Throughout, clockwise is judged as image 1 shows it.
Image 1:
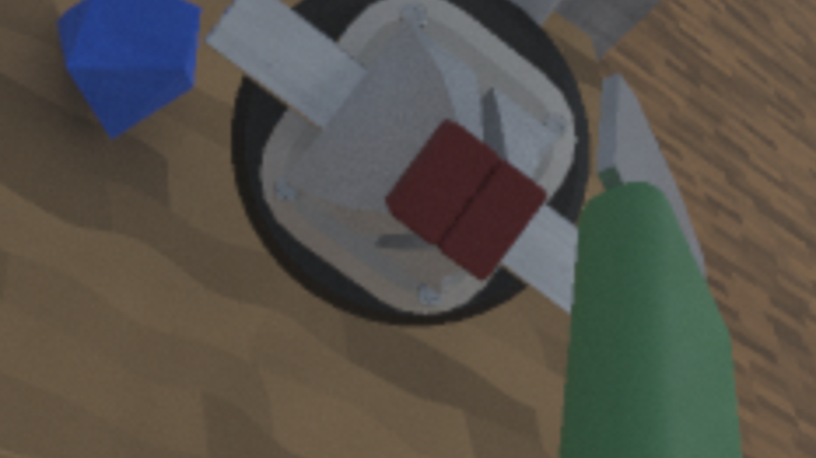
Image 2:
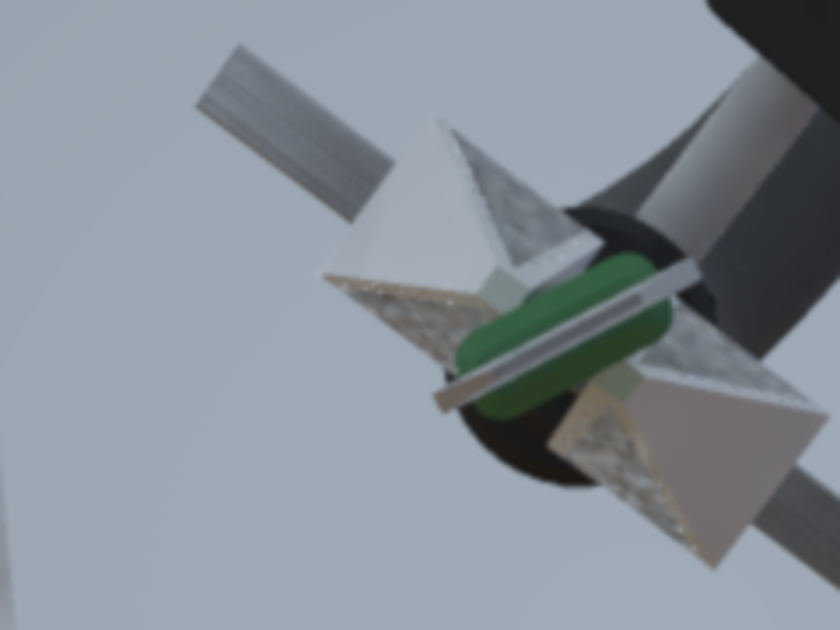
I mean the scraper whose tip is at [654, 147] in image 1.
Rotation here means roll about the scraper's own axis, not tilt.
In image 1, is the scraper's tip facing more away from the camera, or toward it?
Away
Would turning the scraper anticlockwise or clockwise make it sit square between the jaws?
Clockwise
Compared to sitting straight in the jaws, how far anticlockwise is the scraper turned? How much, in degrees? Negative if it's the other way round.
+25.6
